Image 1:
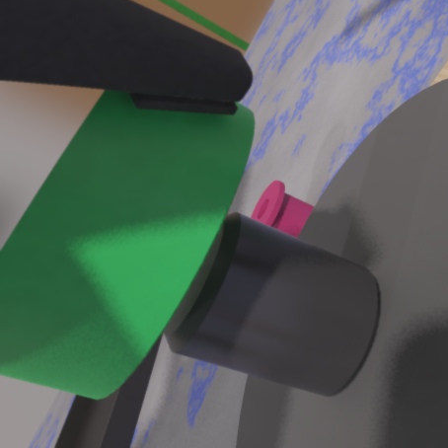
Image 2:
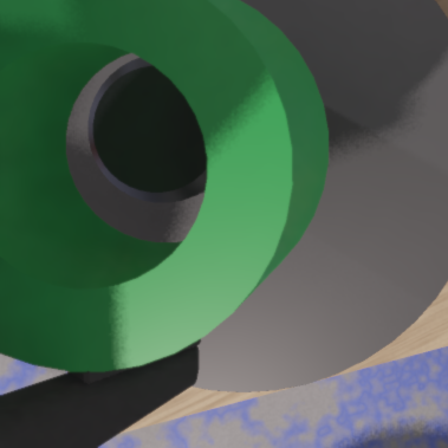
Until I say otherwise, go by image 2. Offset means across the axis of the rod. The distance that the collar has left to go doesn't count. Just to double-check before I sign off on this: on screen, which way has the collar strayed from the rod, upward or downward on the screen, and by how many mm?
Downward, 2.7 mm
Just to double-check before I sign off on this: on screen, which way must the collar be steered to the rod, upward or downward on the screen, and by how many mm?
Upward, 2.7 mm
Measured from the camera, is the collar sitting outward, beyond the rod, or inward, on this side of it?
Inward
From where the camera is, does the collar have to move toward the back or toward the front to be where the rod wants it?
back
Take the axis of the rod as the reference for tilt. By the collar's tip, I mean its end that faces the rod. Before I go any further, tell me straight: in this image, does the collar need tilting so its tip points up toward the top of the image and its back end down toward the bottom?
No
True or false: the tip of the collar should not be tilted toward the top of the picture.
True
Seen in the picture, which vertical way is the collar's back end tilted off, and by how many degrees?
Down, 2.2°
